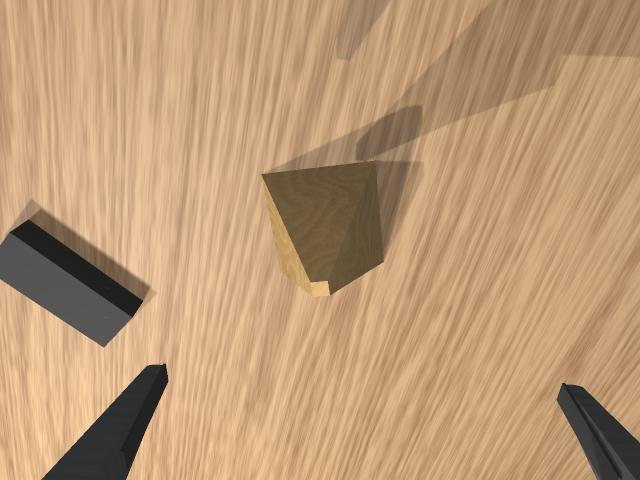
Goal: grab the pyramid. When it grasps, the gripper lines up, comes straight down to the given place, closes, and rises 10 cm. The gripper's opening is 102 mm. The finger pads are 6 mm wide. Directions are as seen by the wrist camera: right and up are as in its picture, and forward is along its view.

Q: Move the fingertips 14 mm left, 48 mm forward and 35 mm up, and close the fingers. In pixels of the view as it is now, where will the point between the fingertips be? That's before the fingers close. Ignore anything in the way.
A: [312, 245]

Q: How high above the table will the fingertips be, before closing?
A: 26 mm

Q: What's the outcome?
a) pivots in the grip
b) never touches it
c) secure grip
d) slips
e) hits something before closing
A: c
